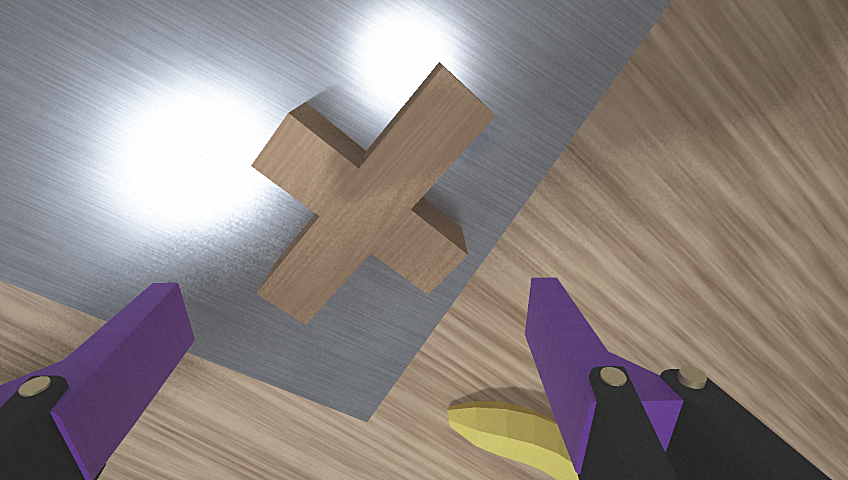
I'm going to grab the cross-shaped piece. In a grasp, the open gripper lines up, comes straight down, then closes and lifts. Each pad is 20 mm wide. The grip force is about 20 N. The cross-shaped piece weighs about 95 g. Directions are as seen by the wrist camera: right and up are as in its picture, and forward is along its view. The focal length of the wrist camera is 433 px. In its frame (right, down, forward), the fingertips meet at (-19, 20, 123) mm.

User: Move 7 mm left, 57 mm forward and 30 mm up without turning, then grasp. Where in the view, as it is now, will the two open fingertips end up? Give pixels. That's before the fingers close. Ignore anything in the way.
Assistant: (245, 216) and (478, 214)

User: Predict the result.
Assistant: The fingers miss it, and close on air.

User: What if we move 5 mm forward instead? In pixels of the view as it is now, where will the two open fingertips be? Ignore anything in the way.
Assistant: (196, 309) and (523, 305)

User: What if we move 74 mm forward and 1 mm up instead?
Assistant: (275, 283) and (489, 280)
